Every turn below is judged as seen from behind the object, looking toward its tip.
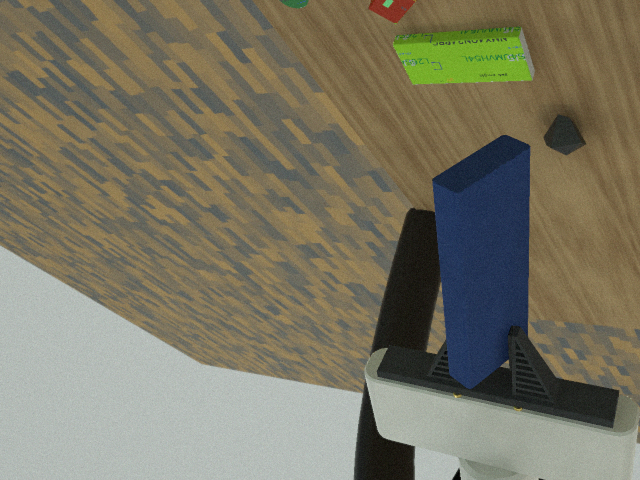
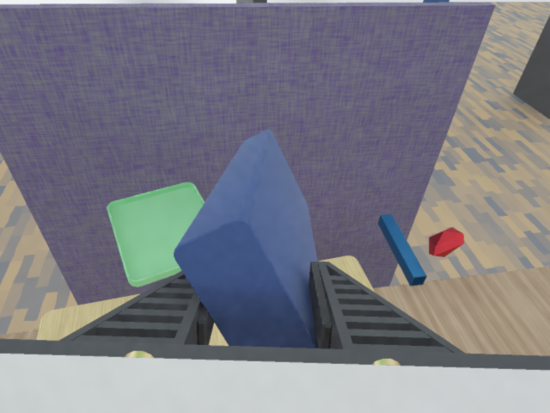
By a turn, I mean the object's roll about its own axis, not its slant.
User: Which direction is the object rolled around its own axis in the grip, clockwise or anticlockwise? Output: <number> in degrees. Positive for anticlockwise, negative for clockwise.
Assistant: 28
